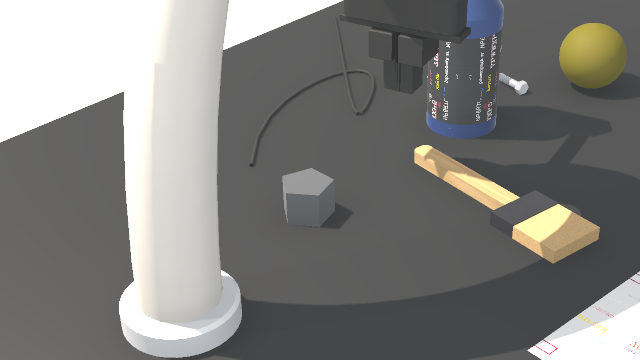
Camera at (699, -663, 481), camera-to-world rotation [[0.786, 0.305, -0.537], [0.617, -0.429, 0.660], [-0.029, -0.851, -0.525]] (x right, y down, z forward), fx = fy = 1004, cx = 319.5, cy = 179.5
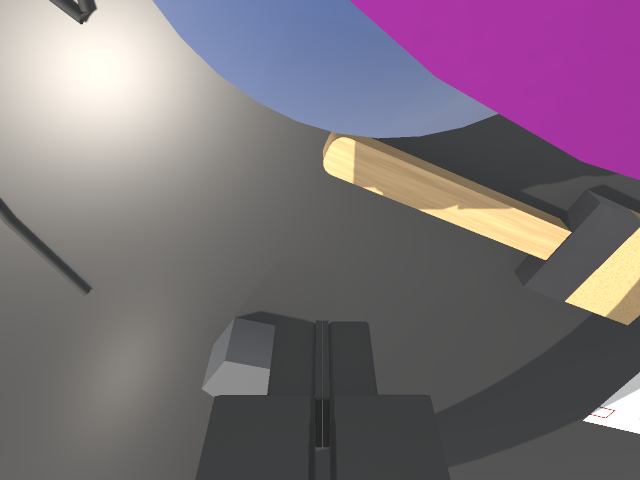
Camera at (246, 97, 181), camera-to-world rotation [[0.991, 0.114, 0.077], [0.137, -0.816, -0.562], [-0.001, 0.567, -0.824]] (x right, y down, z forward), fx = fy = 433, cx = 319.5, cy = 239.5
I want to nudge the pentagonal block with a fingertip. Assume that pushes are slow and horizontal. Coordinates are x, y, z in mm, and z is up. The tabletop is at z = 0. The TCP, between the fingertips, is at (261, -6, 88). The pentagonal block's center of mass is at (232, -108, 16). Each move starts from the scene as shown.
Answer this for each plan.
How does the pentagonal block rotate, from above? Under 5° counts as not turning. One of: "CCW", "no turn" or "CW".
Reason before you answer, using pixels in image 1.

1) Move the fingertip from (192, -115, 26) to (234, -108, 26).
Center of mass: (307, 197)
Path: (265, 176) to (308, 188)
The line of the push goes through the center of mass.
That leaves almost no lever to turn it.
Answer: no turn

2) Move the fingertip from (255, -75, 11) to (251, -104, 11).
Center of mass: (307, 197)
Path: (351, 193) to (327, 206)
Looking along the push, its line passes 18 mm left of the center of mass.
Pushing on the left turns it clockwise.
Answer: CW

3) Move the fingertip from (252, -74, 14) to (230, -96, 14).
Center of mass: (307, 197)
Path: (349, 189) to (313, 193)
Looking along the push, its line passes 10 mm right of the center of mass.
Pushing on the right turns it counterclockwise.
Answer: CCW

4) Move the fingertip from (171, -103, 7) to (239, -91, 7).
Center of mass: (307, 197)
Path: (257, 181) to (326, 199)
Looking along the push, its line passes 16 mm left of the center of mass.
Pushing on the left turns it clockwise.
Answer: CW

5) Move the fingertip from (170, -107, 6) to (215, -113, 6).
Center of mass: (307, 197)
Path: (253, 184) to (288, 203)
Looking along the push, its line passes 7 mm right of the center of mass.
Pushing on the right turns it counterclockwise.
Answer: CCW

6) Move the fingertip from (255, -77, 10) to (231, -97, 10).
Center of mass: (307, 197)
Path: (349, 195) to (313, 196)
Looking along the push, its line passes 9 mm right of the center of mass.
Pushing on the right turns it counterclockwise.
Answer: CCW
